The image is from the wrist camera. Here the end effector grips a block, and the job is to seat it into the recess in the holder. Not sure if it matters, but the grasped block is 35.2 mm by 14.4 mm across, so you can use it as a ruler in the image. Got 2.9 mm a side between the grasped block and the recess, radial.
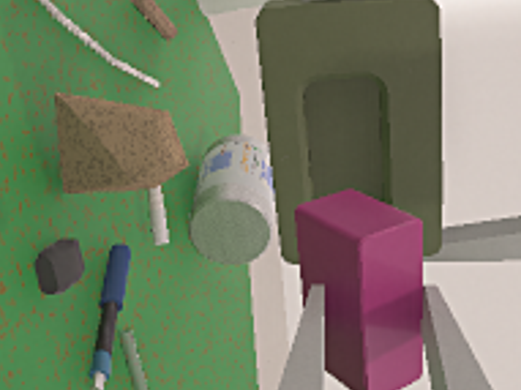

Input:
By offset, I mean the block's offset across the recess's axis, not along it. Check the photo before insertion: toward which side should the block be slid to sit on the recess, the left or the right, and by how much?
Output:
The right, 4.5 mm
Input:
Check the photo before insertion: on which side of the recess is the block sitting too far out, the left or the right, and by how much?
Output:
The left, 4.5 mm
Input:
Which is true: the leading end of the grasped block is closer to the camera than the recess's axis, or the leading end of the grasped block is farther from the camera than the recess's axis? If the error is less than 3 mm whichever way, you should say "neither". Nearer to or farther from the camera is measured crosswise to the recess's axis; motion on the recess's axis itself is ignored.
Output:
farther
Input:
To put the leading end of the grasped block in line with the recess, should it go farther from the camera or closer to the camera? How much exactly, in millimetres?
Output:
closer, 5.5 mm
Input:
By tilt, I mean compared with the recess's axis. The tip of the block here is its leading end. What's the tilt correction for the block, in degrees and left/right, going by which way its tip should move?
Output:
35° right
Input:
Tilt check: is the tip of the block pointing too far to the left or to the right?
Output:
left
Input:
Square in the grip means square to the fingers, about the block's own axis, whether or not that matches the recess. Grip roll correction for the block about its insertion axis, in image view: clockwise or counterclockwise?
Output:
clockwise
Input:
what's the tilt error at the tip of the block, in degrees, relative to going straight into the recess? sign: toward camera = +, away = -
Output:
-4°
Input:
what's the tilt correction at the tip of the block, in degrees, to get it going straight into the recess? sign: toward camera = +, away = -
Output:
+4°
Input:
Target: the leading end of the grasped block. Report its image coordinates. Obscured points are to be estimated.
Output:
x=330, y=276
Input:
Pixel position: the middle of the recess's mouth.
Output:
x=345, y=154
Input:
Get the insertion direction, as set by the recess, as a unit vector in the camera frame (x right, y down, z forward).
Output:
[-0.02, -0.53, 0.85]
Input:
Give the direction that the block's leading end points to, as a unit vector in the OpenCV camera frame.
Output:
[-0.58, -0.37, 0.72]
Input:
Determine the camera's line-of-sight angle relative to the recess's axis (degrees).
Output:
21°
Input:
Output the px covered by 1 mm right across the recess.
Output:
3.7
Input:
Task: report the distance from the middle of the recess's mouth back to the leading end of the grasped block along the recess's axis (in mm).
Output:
54.8 mm
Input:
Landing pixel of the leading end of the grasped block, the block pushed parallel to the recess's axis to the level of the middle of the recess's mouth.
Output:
x=329, y=173
